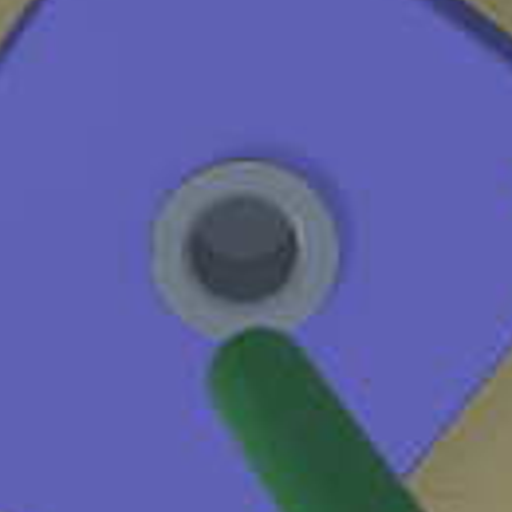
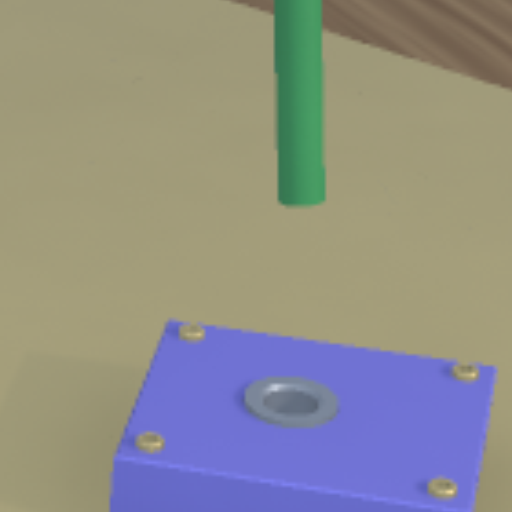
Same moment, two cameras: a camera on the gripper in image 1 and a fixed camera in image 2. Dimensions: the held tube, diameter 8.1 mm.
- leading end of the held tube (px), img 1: x=258, y=377
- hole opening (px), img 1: x=244, y=253
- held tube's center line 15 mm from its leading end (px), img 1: x=297, y=435
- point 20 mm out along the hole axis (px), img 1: x=246, y=321
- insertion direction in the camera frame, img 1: [0.03, -0.43, 0.90]
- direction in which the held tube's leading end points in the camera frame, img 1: [-0.15, -0.39, 0.91]
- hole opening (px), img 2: x=291, y=399
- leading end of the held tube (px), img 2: x=301, y=199
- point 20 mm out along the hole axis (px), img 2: x=302, y=304
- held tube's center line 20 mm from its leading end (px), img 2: x=299, y=90
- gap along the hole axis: 41 mm
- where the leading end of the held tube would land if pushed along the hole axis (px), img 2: x=279, y=399
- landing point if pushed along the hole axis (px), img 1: x=251, y=230
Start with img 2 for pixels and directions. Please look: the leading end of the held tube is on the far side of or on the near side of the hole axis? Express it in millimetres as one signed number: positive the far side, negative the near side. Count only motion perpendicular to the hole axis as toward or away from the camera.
-1
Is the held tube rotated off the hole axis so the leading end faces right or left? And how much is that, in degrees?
7° right
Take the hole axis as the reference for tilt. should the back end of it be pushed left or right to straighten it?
right
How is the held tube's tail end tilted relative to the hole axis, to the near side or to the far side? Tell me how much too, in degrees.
8° to the far side
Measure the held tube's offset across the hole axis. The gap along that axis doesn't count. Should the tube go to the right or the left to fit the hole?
It should go to the right.
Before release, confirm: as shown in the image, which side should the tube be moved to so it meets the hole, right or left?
Right
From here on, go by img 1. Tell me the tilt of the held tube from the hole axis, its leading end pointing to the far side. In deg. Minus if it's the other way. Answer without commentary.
+2
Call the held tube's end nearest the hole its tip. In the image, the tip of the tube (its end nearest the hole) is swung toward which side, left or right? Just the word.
left
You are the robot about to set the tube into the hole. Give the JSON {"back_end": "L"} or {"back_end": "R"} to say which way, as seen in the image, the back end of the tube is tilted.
{"back_end": "R"}
